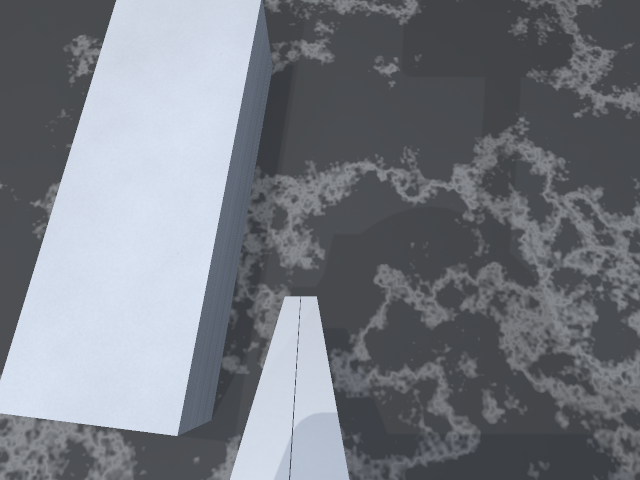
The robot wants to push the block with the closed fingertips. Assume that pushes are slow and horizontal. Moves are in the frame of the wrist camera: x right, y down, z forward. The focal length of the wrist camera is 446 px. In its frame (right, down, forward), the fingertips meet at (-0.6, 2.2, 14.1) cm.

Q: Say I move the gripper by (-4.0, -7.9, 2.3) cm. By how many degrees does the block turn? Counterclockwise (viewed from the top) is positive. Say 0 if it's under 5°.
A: 10

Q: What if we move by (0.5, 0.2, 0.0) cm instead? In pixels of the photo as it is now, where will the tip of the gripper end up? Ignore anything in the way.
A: (315, 315)
